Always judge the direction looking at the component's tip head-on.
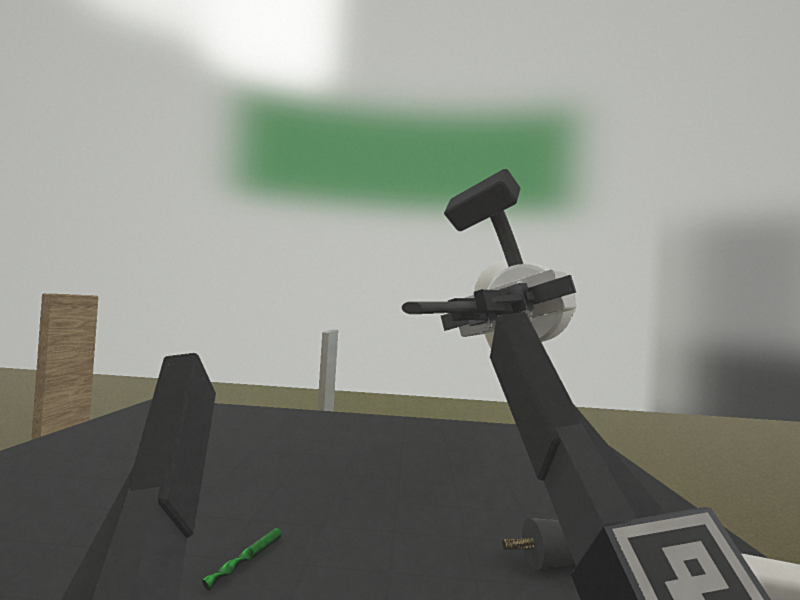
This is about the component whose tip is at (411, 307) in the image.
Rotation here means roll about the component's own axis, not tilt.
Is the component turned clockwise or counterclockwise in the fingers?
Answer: clockwise
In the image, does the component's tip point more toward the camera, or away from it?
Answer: toward
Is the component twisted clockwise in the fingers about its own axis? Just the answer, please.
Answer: yes
